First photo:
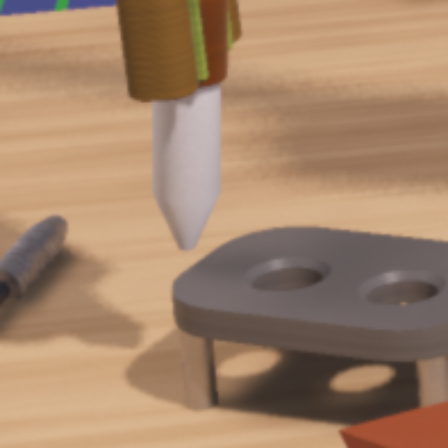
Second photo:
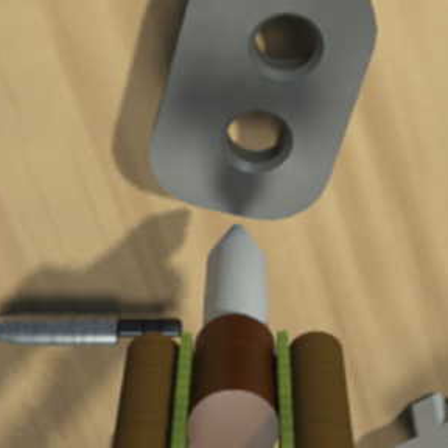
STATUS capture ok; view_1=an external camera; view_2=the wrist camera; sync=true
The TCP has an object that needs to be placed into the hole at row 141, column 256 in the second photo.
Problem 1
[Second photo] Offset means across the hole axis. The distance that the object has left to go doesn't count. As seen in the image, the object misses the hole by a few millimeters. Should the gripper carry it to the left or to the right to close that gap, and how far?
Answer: To the right, 3 mm
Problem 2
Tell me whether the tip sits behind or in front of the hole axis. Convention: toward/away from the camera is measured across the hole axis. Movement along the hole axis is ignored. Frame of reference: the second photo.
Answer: behind
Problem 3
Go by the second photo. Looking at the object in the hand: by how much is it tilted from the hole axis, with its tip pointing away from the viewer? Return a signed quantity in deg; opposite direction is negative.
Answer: 4.8
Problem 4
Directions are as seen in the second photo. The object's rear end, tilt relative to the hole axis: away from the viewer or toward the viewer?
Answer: toward
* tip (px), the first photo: (186, 247)
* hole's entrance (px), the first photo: (287, 274)
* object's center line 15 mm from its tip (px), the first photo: (186, 157)
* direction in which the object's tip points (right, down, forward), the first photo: [-0.05, 0.97, 0.23]
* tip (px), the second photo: (237, 229)
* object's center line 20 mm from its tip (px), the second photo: (235, 308)
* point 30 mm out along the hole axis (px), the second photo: (258, 264)
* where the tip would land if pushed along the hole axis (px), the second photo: (237, 218)
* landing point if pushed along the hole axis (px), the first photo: (188, 265)
